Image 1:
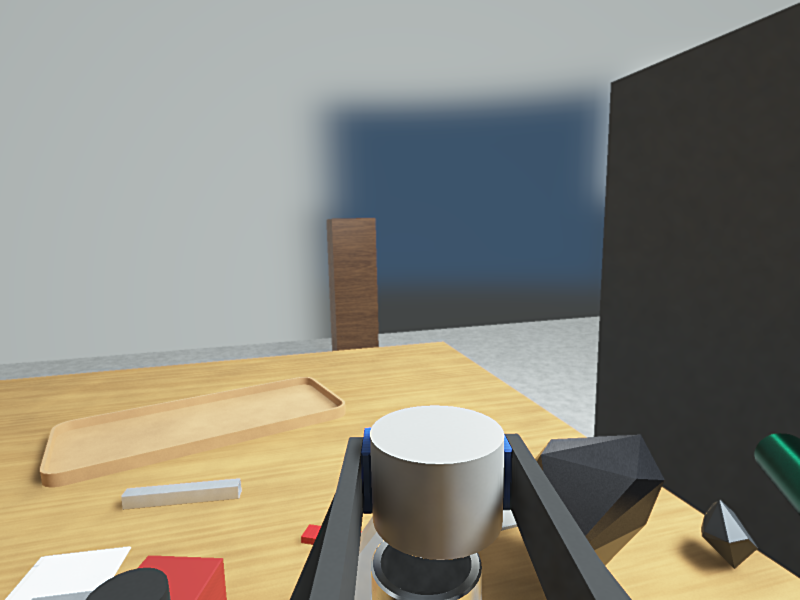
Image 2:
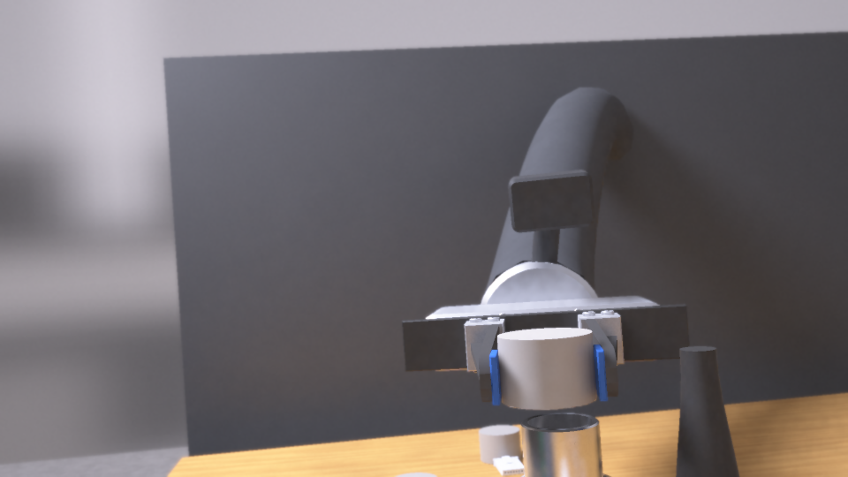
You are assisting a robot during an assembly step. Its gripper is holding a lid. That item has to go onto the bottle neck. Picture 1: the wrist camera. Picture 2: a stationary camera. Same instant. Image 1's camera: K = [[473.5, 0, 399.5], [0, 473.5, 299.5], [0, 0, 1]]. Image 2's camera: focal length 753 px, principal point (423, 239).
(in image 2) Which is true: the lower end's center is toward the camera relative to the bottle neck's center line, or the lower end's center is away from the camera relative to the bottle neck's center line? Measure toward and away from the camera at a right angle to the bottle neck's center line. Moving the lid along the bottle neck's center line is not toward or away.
toward

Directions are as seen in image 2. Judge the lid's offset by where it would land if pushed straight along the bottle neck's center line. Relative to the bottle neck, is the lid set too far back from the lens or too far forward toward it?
Too far forward toward the lens, 5 mm.
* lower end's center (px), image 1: (437, 515)
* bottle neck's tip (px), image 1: (425, 560)
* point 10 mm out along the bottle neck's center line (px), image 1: (425, 521)
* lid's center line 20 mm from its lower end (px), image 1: (436, 439)
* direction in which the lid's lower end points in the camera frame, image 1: [0.02, 0.99, 0.16]
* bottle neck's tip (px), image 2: (559, 421)
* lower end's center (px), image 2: (548, 399)
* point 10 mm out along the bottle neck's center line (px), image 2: (557, 391)
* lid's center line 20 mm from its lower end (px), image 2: (544, 340)
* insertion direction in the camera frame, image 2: [0.07, 1.00, -0.02]
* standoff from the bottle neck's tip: 8 mm
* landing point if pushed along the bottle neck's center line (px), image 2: (550, 424)
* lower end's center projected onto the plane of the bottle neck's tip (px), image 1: (437, 546)
